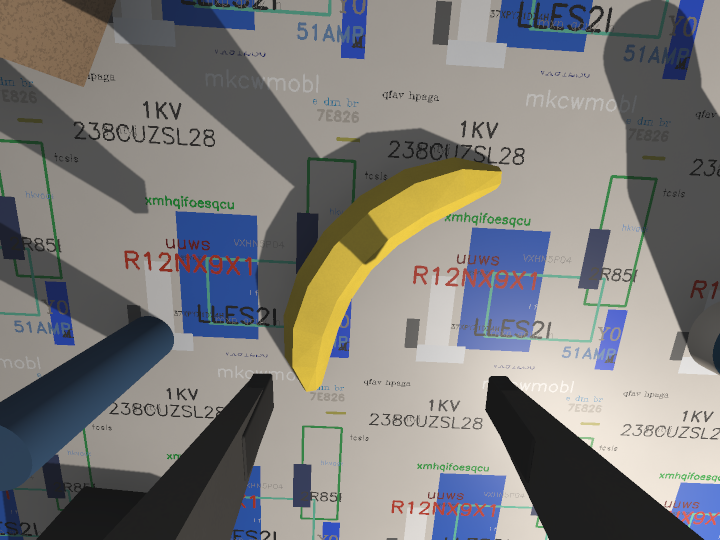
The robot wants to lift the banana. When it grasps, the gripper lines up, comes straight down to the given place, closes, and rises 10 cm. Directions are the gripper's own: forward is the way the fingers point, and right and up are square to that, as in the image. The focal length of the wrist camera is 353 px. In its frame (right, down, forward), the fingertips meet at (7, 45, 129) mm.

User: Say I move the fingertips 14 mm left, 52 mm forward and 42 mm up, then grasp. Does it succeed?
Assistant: No.

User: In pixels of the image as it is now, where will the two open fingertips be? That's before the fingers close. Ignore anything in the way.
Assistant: (265, 252) and (428, 254)

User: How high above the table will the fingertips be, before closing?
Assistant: 22 mm

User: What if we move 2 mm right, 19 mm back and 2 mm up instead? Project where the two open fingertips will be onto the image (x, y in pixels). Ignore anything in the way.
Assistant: (265, 419) and (514, 421)

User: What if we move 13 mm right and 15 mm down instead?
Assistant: (310, 426) and (517, 428)

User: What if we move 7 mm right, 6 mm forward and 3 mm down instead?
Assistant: (294, 389) and (496, 392)

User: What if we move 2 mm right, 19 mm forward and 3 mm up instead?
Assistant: (289, 358) and (476, 360)
